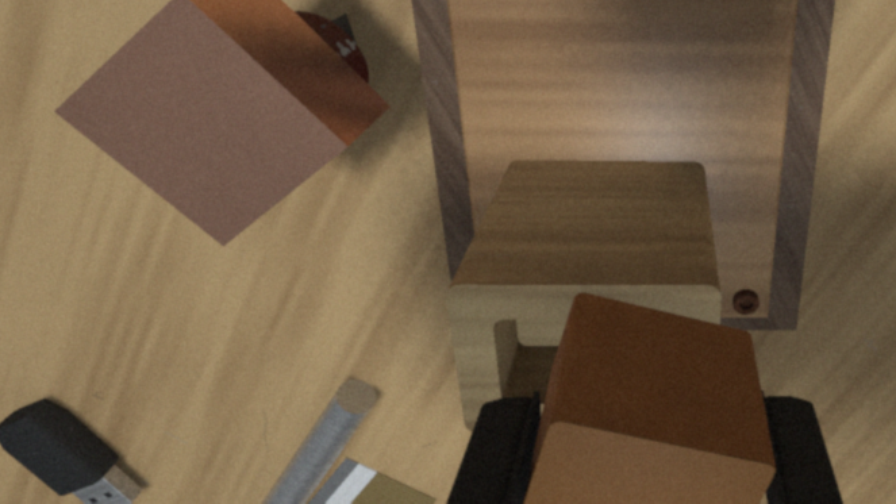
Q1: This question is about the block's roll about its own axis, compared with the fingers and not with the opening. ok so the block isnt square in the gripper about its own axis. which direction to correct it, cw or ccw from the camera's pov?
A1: ccw

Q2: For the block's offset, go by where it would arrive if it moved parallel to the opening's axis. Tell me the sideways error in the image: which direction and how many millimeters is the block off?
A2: Right, 9.4 mm

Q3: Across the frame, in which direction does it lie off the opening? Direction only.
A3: right

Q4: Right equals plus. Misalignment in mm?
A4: 9.4 mm

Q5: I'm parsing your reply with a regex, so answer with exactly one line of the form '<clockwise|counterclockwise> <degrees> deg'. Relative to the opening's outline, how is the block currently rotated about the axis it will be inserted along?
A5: clockwise 16.3 deg

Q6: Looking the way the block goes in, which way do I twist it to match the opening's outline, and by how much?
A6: Counterclockwise, 16.3°

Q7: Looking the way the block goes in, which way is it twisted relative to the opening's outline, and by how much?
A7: Clockwise, 16.3°

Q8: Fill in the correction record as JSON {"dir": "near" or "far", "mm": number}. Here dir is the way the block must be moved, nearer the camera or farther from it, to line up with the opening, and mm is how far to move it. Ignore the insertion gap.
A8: {"dir": "far", "mm": 5.1}
